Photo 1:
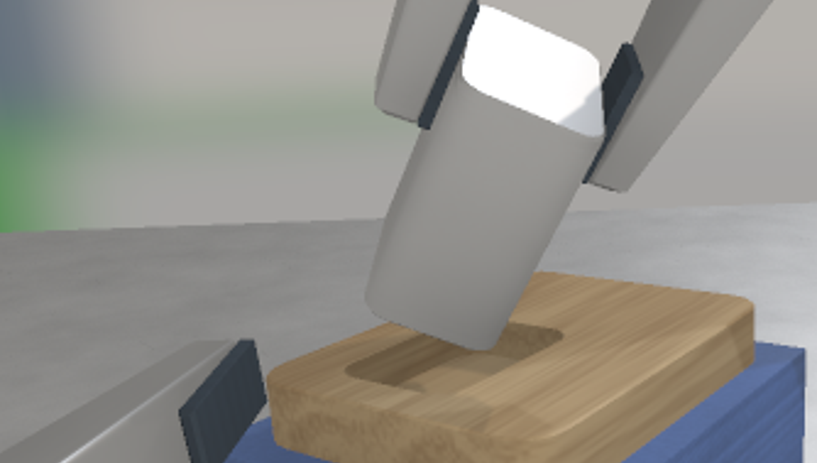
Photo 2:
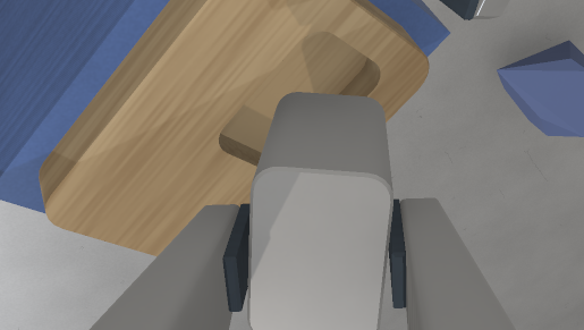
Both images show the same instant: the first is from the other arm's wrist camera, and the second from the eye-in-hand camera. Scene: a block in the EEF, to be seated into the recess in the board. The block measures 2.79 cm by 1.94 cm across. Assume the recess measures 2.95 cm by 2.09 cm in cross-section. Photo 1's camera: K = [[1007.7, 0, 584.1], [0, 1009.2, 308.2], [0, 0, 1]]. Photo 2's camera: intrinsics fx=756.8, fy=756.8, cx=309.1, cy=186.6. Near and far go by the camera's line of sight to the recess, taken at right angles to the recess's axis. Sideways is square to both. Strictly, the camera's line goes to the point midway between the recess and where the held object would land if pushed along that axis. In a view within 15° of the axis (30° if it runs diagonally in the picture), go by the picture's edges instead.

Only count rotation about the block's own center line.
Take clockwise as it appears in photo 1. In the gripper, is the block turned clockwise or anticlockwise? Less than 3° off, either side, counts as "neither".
clockwise
